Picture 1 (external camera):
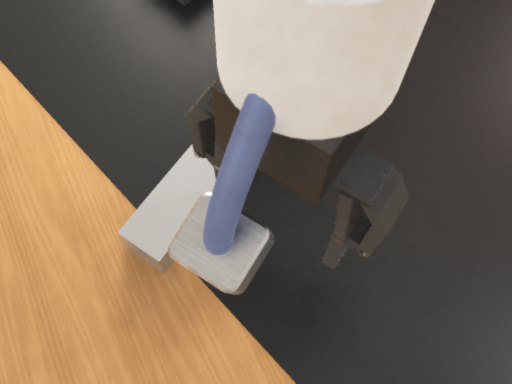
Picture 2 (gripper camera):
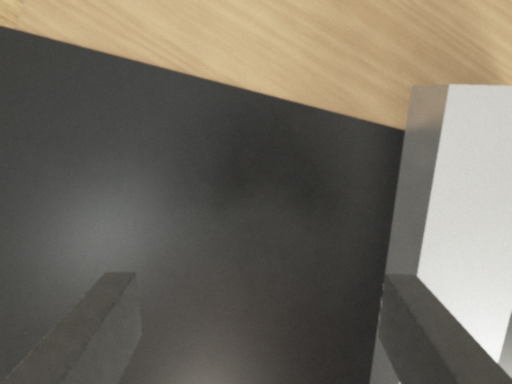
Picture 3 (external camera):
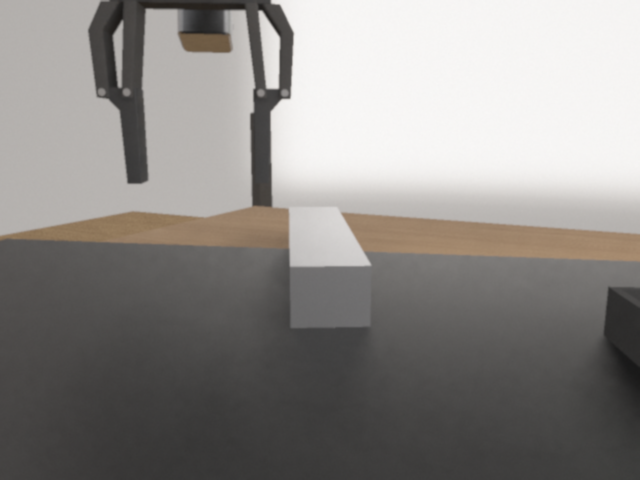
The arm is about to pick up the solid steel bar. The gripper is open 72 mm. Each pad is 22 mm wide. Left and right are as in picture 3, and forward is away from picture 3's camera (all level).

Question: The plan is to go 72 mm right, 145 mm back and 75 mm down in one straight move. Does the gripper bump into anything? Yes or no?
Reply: Yes
